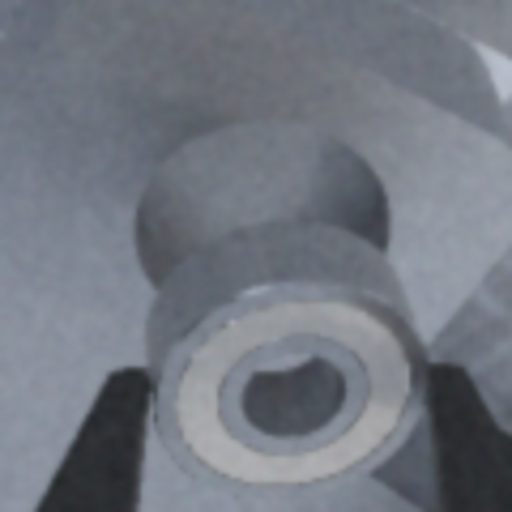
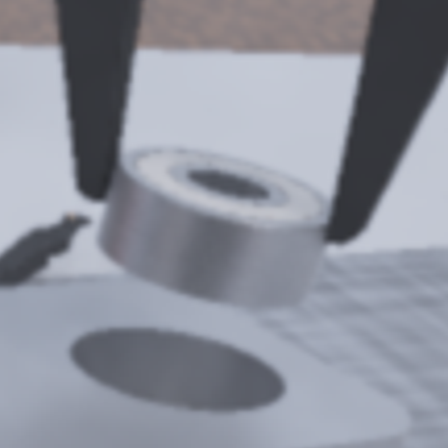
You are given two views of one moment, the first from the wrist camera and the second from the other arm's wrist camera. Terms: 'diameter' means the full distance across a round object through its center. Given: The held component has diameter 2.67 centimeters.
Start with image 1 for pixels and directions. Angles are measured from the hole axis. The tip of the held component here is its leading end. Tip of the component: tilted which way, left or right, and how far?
5° to the left
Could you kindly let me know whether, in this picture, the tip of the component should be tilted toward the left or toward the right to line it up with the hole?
The tip should be tilted toward the right.
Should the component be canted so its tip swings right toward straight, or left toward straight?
Right
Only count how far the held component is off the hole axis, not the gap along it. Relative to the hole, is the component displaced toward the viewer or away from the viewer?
Away from the viewer
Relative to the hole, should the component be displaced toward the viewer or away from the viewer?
Toward the viewer
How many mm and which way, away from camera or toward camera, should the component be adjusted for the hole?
2.0 mm toward the camera.
